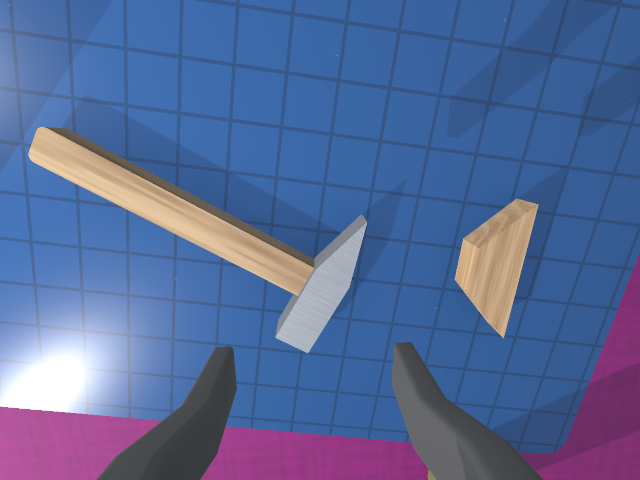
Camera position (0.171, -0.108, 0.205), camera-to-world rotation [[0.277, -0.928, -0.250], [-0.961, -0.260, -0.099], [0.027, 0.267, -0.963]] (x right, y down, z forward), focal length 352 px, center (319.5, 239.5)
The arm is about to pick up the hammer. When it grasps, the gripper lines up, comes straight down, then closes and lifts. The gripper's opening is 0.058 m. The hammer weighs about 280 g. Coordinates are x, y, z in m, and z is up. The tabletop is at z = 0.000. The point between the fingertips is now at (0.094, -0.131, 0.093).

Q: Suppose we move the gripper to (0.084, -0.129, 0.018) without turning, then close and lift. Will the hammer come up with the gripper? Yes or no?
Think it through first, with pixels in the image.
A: Open fingertips: (254, 303) and (354, 301)
Their height above the table: 0.018 m
Way in: clear.
The fingers overlap it by 0.003 m from their tips.
Width at the pads: 0.034 m
Once gripped, the pads press on it head-on.
Weight: about 280 g
Center of mass: (305, 282), 0.011 m horizontally from the middle of where it's gripped
The pads can hold that.
Answer: Yes
